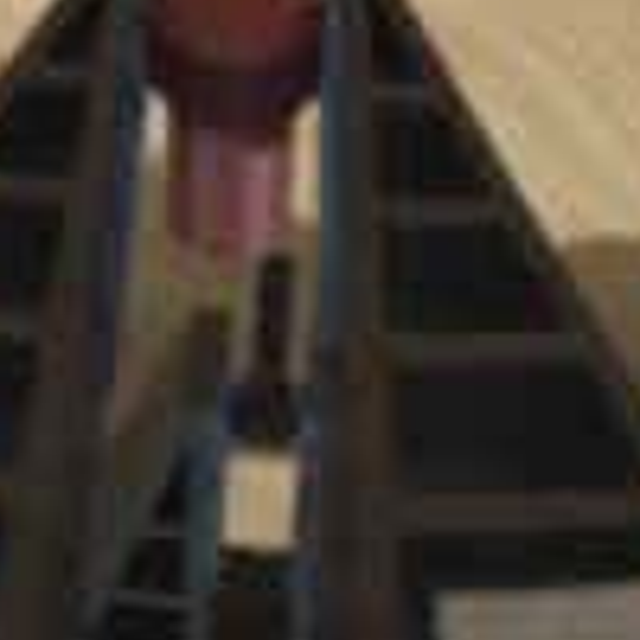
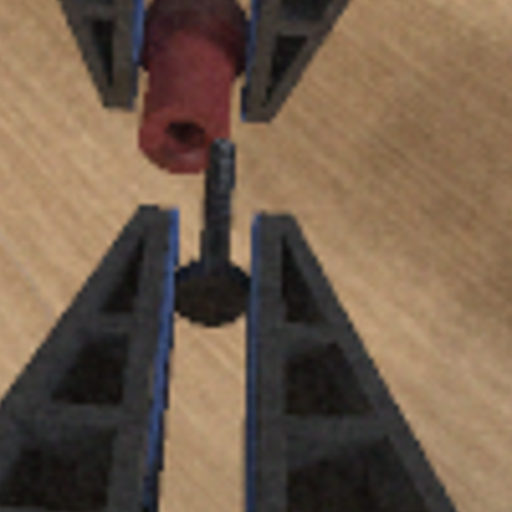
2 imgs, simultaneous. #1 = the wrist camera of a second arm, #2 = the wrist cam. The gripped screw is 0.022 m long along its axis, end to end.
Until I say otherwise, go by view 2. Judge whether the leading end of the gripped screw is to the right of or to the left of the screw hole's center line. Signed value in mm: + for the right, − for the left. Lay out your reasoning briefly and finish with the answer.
Leading end at [222, 148], screw hole at [183, 141]
Gap along the axis ≈ 3.1 mm
Pushed straight in, it lands at [223, 129]
Its miss has a component of 39.2 px to the right
Scale that way ≈ 9.46 px/mm
Offset = 39.2 / 9.46 = 4.1 mm
Final answer: 4.1
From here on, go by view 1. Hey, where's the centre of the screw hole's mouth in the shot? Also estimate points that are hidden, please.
[227, 217]
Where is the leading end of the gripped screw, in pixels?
[277, 264]
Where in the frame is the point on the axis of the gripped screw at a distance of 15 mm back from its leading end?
[268, 372]
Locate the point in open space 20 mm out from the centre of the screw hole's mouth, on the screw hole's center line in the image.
[220, 364]
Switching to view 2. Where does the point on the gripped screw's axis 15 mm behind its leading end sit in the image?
[214, 247]
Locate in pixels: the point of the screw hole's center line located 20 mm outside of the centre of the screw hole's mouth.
[169, 273]
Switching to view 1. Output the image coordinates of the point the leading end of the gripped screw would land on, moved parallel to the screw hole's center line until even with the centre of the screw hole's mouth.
[279, 239]
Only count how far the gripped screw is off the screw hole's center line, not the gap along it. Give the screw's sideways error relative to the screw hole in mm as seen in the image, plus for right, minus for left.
+4.2 mm
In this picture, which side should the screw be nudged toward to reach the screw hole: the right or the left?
It should be nudged toward the left.
